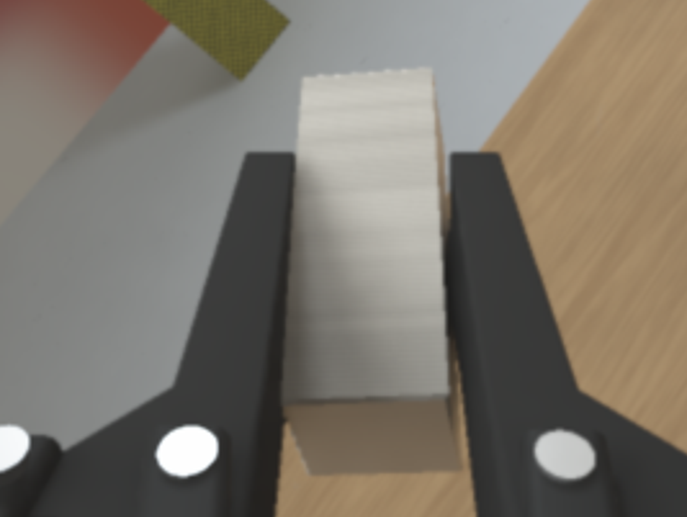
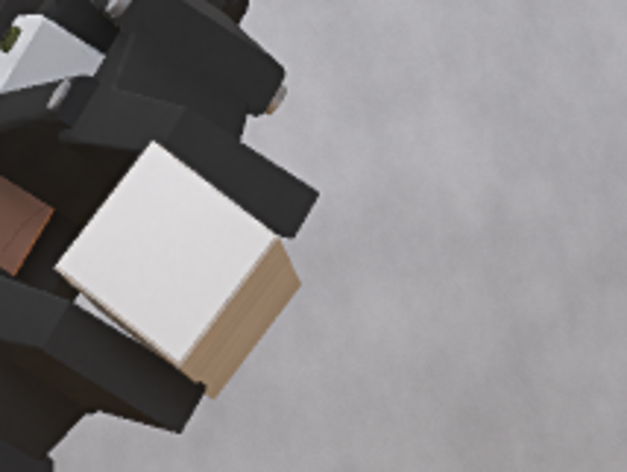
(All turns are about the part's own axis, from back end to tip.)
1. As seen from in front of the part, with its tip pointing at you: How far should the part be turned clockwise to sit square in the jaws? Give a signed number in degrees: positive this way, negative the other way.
-7.4
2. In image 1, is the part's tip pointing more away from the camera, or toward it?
Away
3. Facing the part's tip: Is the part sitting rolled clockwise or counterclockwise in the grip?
Clockwise
